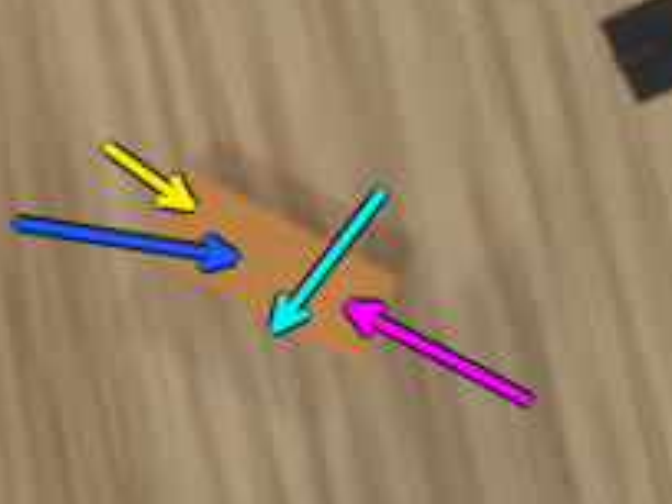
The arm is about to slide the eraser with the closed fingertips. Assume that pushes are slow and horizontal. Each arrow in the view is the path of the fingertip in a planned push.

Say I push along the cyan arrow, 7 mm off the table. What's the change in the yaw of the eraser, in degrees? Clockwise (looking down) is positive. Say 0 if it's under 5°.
52

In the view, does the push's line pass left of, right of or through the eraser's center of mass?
Right of it

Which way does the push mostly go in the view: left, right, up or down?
down

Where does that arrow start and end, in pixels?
From [380, 193] to [276, 327]
